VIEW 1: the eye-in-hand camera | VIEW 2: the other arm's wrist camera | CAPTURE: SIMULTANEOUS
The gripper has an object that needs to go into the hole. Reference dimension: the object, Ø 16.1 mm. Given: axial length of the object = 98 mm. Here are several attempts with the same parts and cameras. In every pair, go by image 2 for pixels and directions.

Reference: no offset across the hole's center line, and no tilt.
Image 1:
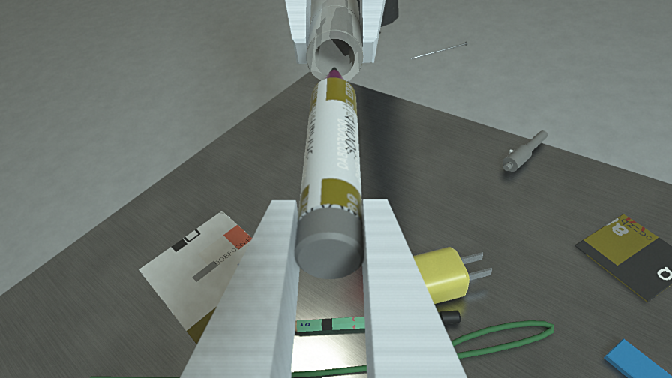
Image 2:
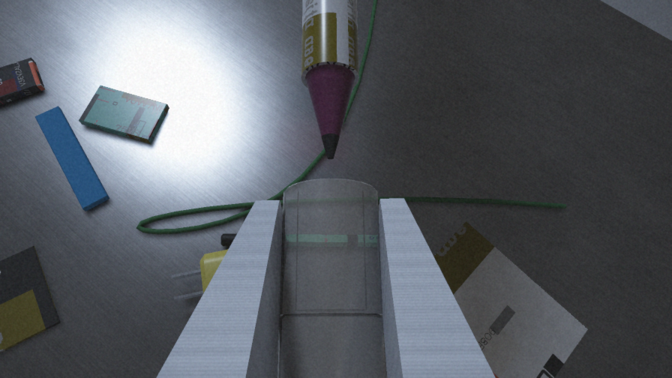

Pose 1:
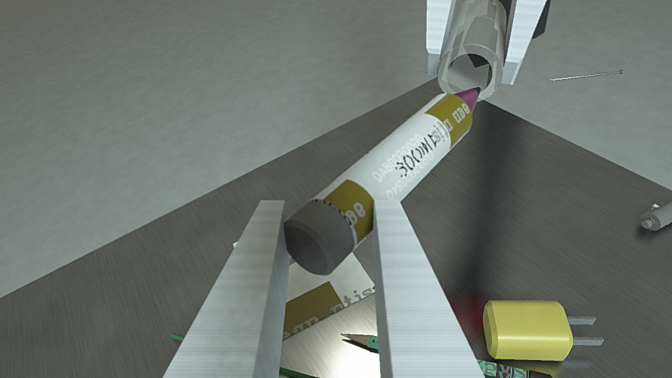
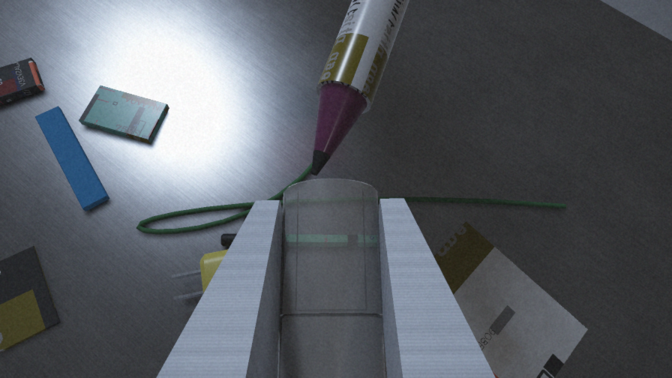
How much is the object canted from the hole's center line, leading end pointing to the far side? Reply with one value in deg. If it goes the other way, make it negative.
1
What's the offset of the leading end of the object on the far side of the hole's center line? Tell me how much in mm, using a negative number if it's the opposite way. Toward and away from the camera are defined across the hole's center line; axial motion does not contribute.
2.3
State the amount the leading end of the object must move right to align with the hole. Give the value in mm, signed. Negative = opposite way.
4.3
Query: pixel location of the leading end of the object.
[314, 174]
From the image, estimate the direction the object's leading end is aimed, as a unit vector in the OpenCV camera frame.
[-0.33, 0.90, -0.28]
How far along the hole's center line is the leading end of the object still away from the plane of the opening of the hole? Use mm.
6.0 mm

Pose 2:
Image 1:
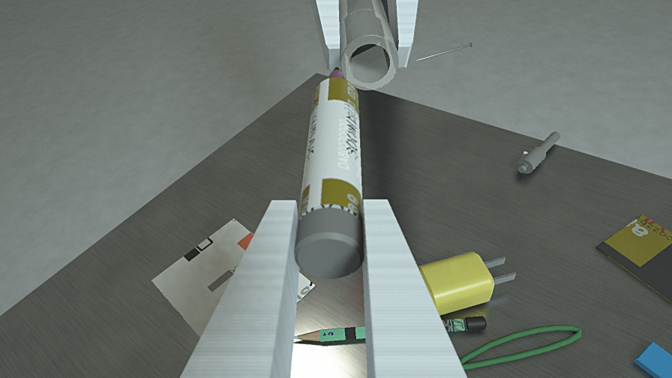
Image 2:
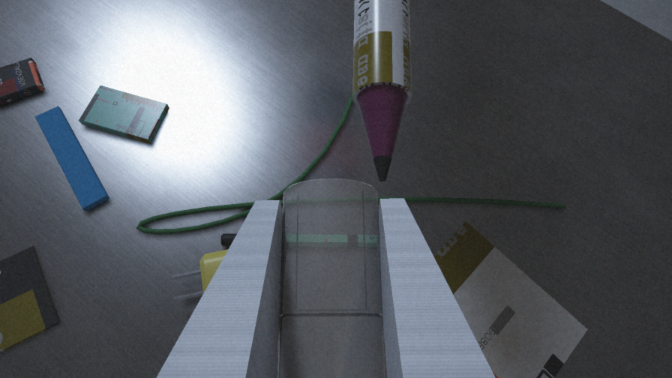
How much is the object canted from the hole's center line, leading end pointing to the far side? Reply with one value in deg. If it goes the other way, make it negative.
0
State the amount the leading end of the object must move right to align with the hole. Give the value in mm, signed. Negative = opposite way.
-13.3
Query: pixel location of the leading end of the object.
[382, 180]
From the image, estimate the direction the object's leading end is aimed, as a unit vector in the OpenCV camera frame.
[-0.03, 0.95, -0.31]
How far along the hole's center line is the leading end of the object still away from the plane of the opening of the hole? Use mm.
3.3 mm

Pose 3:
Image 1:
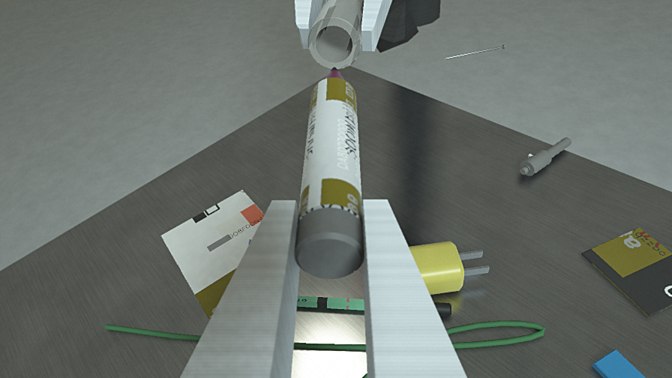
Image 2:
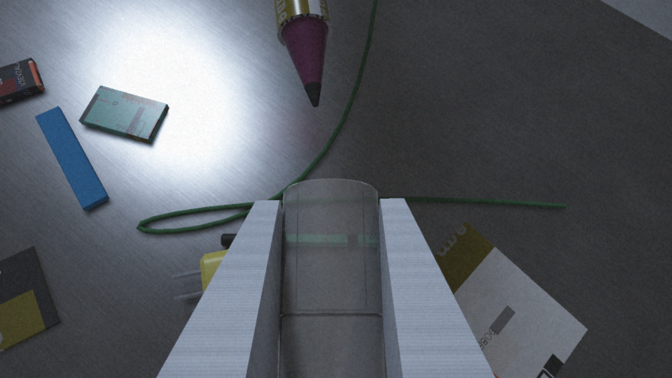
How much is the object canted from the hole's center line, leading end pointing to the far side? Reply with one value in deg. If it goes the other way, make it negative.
-1
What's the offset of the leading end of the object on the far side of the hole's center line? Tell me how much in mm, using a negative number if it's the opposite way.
-0.1
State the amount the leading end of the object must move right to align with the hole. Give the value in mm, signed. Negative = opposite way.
4.0
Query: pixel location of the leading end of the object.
[315, 105]
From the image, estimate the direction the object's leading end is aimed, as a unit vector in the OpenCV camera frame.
[0.14, 0.94, -0.31]
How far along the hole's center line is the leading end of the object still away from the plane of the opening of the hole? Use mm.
25.1 mm

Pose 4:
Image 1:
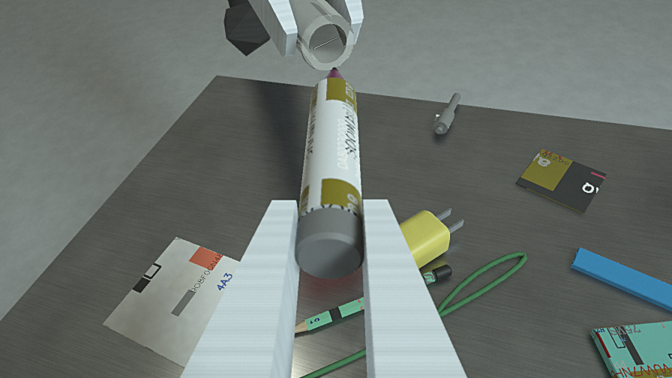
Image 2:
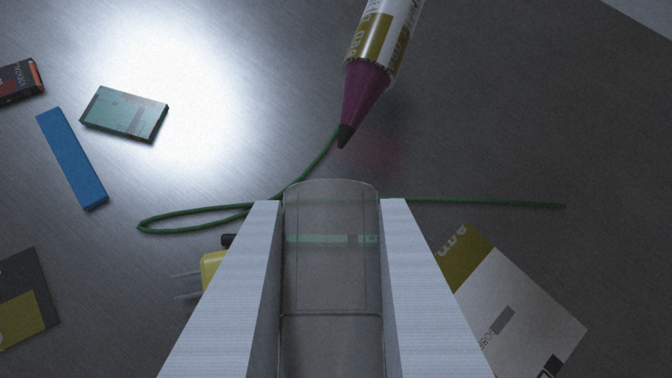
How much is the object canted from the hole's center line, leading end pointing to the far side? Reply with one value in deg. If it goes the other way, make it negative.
1
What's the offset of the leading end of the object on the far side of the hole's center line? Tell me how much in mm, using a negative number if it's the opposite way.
4.1
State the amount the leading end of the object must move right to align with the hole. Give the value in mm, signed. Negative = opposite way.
-2.6
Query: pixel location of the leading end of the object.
[340, 147]
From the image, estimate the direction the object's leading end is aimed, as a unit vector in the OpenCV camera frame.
[-0.34, 0.90, -0.27]
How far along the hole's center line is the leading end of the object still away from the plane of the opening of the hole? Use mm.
14.5 mm
